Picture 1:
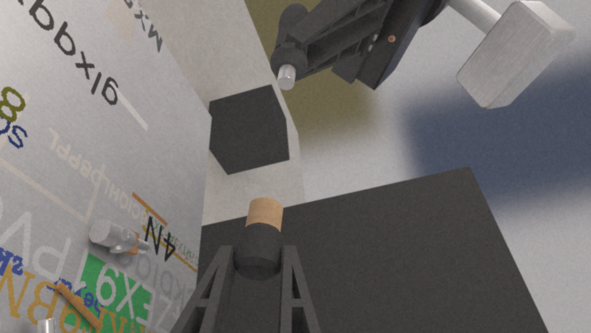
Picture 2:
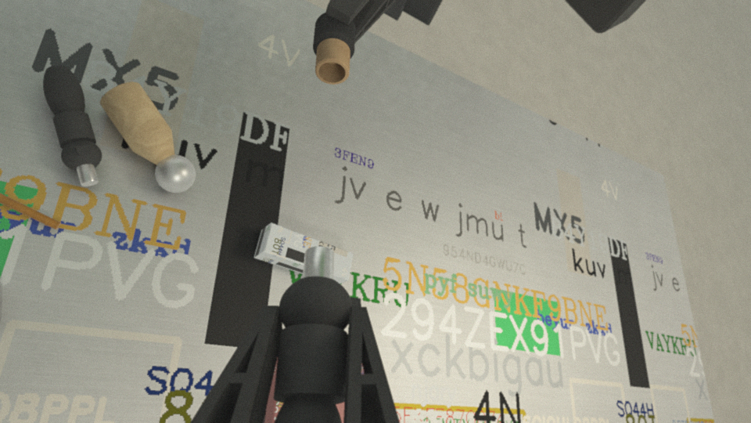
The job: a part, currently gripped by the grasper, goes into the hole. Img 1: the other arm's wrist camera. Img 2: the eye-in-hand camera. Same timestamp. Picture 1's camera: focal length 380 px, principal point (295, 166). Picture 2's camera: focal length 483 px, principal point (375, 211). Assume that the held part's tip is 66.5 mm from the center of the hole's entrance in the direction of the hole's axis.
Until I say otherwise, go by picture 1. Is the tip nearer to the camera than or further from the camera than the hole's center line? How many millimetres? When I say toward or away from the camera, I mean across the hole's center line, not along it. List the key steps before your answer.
Picture 1: tip at (285, 83), hole at (266, 206)
Picture 2: tip at (319, 252), hole at (332, 72)
Let g be the gap along the axis, d the offset away from picture 1's camera, and s the offset to the right in picture 1
s ≈ 0.0 mm
In picture 1 it looks 55.6 mm out along the axis: 0.84 g - 0.55 d = 55.6
In picture 2 it looks 0.0 mm across the axis (right is positive): -1.0 d + 0.02 s = 0.0
Solving: g = 66.2 mm, d = 0.0 mm
=> 0.0 mm

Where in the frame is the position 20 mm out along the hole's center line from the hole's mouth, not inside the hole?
(273, 161)

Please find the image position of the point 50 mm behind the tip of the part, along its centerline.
(294, 25)

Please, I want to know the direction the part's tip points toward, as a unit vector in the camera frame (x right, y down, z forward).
[-0.08, 0.76, -0.64]

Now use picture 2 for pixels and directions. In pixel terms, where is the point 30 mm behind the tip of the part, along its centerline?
(312, 370)

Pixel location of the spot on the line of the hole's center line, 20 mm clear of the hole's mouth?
(329, 118)

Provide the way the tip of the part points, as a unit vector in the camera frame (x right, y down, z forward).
[0.00, -0.86, 0.51]

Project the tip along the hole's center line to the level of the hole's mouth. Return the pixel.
(332, 72)

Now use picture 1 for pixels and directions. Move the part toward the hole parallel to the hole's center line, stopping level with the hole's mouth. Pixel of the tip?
(266, 206)
